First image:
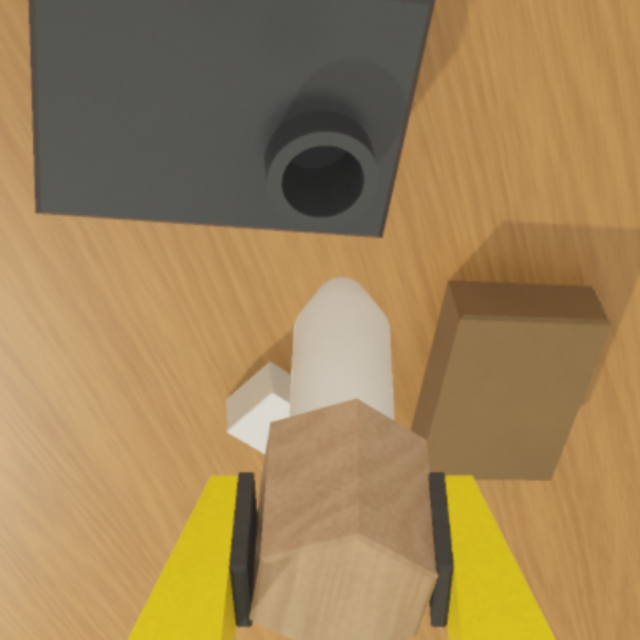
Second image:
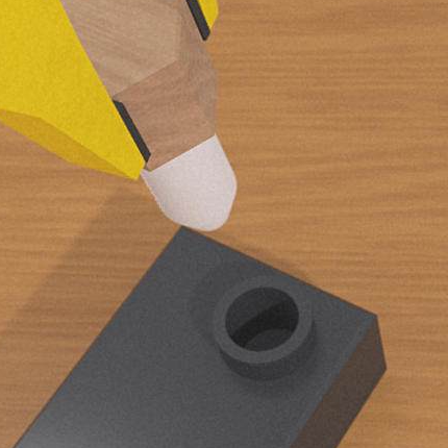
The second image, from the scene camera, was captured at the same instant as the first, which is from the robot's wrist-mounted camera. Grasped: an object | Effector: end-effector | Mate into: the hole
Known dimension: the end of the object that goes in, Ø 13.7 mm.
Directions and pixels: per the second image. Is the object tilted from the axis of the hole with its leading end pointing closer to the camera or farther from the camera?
farther

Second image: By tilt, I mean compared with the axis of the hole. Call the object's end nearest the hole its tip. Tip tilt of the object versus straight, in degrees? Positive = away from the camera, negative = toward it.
+5°

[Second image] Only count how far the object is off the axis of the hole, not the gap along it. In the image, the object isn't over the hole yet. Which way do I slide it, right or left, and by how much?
Right, 3.1 mm

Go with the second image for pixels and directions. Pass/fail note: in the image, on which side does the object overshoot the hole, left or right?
Left

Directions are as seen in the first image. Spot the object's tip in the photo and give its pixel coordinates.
(341, 297)

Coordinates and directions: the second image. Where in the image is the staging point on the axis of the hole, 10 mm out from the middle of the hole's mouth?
(253, 292)

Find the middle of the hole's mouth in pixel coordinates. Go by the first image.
(323, 182)

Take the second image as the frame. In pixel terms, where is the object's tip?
(208, 212)

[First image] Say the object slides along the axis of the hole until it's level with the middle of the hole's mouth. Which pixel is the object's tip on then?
(317, 167)

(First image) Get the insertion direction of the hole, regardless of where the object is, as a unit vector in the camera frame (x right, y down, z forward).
[-0.11, -0.67, 0.74]

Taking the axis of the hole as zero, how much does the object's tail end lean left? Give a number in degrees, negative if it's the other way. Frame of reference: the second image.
+4

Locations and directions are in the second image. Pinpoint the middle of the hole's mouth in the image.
(261, 318)

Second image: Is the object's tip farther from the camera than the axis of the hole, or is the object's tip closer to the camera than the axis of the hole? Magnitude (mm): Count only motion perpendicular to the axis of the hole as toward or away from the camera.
1.3 mm farther

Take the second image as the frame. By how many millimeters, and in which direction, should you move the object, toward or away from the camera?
1.3 mm toward the camera

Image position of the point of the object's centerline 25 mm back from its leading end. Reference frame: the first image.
(341, 413)

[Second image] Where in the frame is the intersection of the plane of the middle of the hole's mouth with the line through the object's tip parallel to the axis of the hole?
(245, 318)

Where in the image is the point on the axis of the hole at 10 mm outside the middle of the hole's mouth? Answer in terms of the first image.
(329, 213)
